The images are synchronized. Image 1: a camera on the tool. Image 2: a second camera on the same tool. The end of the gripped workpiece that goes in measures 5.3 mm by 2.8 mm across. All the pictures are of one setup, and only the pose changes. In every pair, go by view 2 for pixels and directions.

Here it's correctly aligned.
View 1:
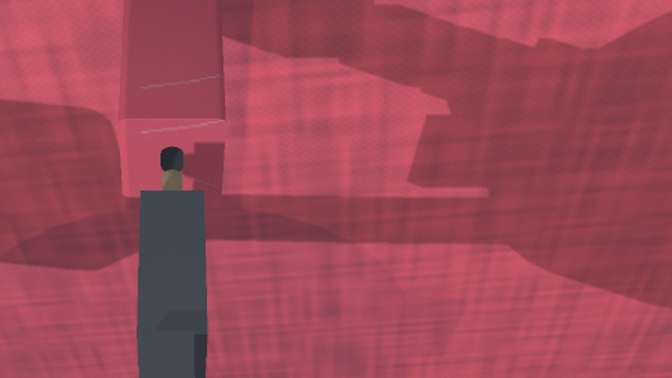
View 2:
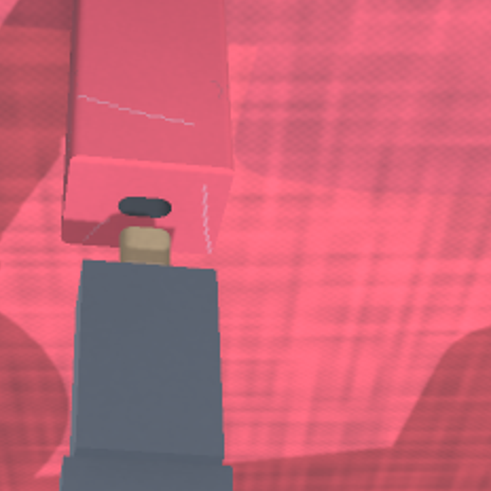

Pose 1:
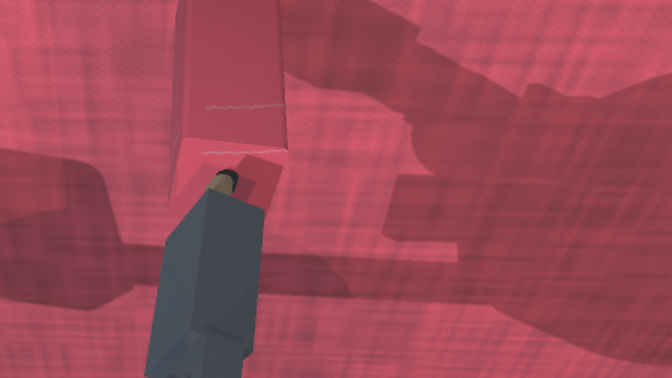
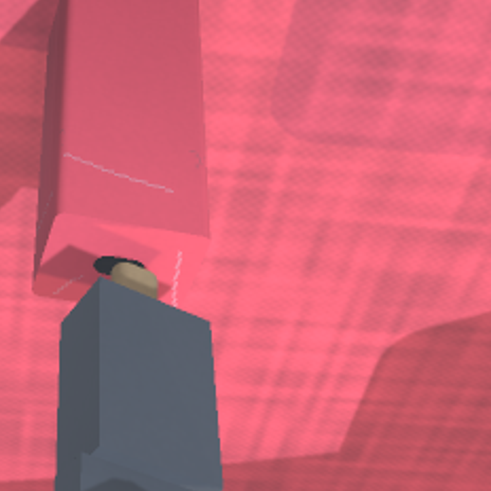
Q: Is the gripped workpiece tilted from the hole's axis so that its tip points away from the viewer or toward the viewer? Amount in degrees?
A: away, 5°

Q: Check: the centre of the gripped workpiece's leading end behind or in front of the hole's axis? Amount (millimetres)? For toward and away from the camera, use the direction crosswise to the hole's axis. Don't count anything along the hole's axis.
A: in front, 0.8 mm
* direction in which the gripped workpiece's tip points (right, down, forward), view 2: [-0.02, -0.71, 0.71]
